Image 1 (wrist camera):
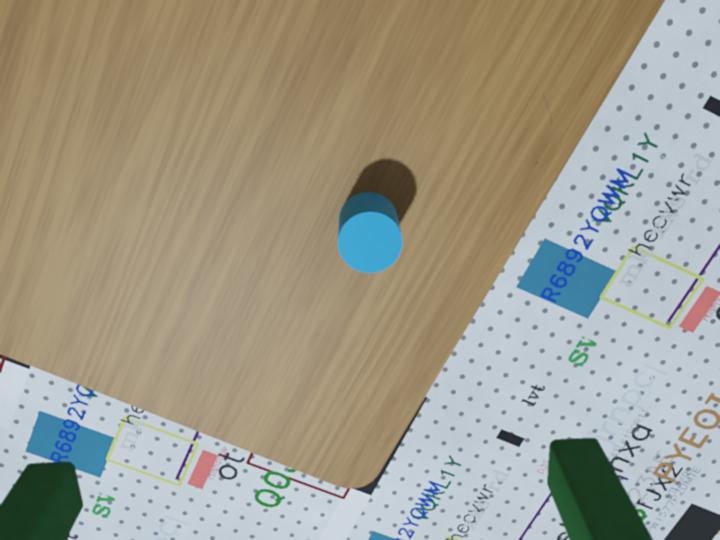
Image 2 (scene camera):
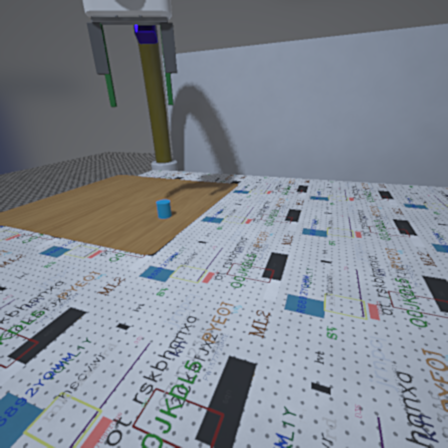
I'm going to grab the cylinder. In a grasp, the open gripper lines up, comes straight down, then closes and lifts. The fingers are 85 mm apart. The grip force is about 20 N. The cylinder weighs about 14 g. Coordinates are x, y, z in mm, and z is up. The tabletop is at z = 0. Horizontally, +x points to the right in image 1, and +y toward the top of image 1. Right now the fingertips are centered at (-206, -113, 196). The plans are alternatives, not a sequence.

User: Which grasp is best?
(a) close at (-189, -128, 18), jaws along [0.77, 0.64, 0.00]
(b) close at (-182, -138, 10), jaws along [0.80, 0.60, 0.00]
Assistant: (a)

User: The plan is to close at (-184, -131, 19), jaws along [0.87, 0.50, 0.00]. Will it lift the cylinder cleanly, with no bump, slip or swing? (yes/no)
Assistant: yes

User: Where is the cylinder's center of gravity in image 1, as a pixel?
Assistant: (369, 231)

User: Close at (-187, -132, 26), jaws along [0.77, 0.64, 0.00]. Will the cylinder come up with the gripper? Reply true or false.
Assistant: true

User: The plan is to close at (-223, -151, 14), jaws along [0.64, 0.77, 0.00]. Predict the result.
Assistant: A finger hits the cylinder on the way in.

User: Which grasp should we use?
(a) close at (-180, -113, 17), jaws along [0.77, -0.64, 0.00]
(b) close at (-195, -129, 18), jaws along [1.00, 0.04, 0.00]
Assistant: (b)

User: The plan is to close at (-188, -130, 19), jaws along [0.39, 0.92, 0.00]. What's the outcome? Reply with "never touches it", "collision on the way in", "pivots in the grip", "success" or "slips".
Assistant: success

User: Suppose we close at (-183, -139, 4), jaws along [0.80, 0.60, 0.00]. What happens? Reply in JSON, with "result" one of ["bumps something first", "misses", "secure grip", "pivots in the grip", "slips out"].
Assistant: {"result": "slips out"}

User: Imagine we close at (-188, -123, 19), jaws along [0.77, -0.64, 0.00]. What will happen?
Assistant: It's held firmly, and lifts cleanly.
